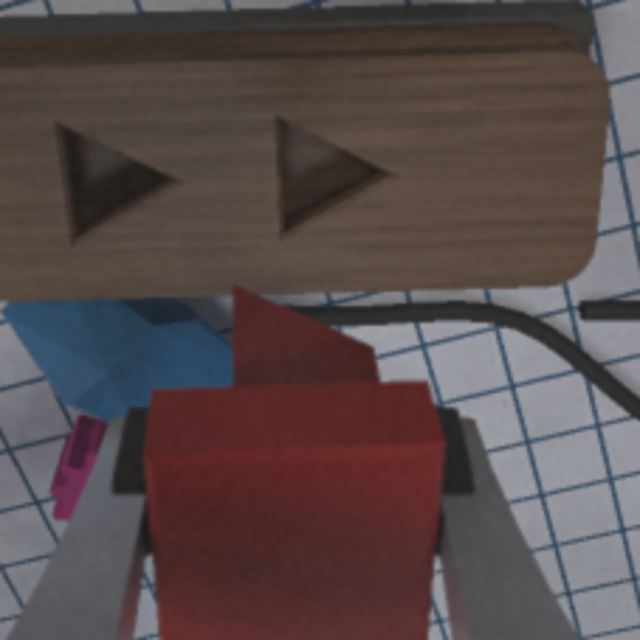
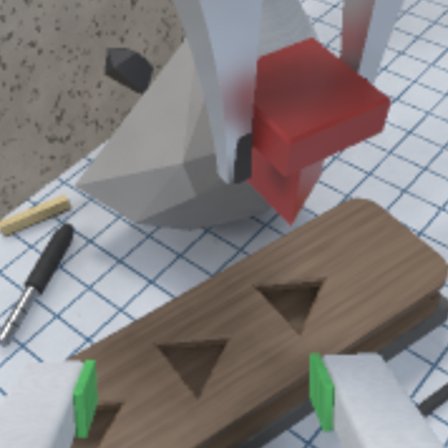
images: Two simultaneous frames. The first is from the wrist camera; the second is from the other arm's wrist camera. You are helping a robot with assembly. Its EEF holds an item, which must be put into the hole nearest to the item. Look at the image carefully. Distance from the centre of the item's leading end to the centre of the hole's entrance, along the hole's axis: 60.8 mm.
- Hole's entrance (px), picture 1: (318, 178)
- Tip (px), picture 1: (280, 349)
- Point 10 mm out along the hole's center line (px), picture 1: (319, 200)
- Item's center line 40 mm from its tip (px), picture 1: (295, 558)
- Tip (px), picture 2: (285, 192)
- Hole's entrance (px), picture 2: (292, 298)
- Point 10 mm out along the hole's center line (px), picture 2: (294, 281)
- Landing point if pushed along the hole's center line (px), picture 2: (277, 306)
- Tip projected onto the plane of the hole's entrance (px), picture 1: (284, 179)
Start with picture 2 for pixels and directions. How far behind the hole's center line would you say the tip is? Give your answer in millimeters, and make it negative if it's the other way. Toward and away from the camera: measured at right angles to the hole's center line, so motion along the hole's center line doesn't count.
-4.8
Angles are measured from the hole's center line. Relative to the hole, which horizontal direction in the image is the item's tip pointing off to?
Left
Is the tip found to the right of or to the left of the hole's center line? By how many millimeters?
Left, 5.5 mm
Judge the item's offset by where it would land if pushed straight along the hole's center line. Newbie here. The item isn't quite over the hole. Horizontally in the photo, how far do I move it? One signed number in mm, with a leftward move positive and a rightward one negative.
-5.5 mm
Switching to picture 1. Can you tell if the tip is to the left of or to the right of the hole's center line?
Left
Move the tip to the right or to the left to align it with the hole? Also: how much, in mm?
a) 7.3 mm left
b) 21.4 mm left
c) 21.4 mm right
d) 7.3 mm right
d
